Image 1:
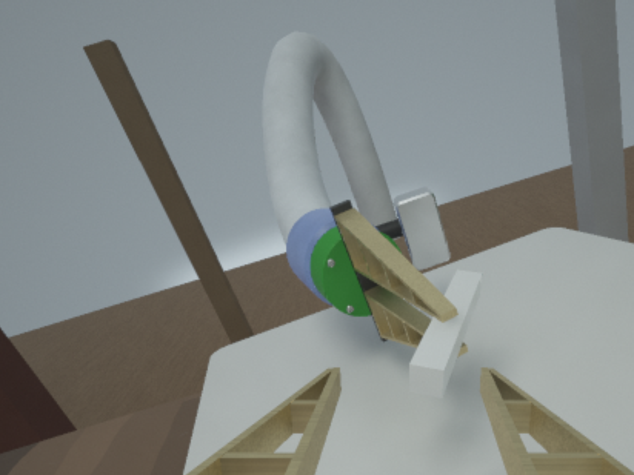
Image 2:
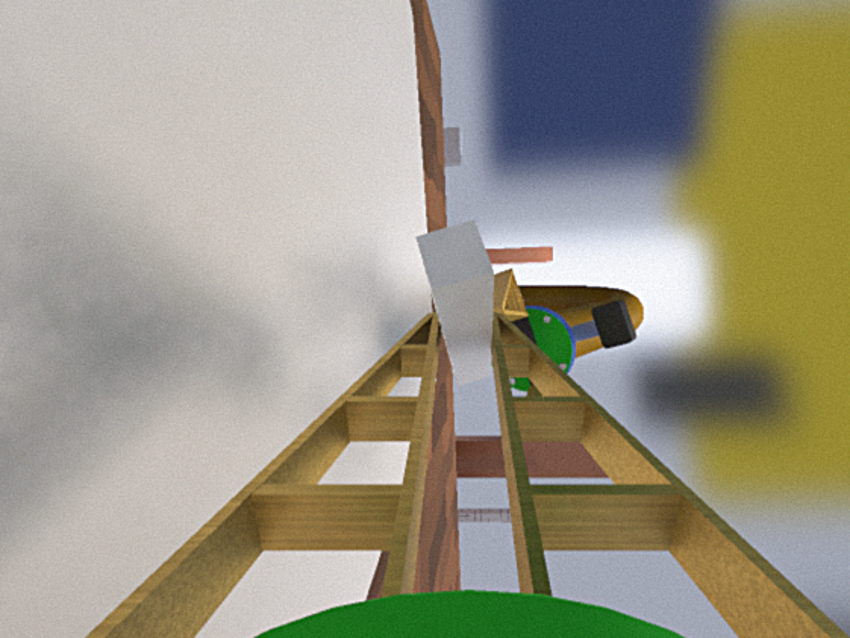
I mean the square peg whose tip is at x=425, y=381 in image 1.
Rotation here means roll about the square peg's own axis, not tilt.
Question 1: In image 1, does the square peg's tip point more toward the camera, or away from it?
Toward
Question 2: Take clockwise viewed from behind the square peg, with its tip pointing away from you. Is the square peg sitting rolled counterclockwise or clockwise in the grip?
Counterclockwise
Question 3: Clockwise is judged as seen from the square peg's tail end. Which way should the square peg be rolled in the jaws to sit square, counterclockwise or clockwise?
Clockwise
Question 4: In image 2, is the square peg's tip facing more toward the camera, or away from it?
Away
